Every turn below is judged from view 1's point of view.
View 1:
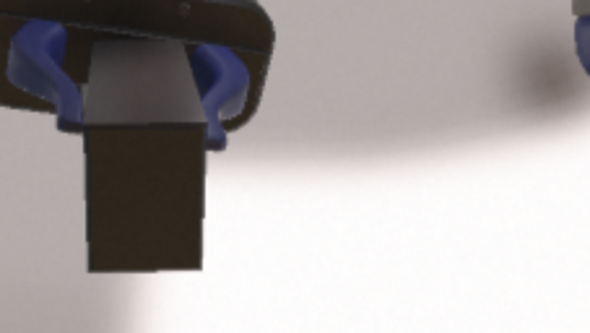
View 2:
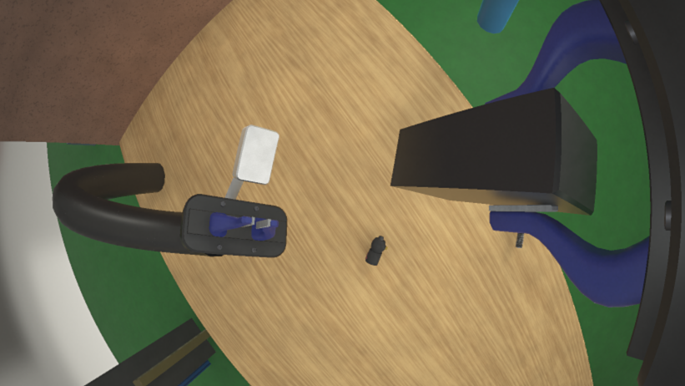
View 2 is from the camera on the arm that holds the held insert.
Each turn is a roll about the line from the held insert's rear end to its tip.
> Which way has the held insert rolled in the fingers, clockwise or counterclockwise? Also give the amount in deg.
10° counterclockwise
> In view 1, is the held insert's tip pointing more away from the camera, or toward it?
toward
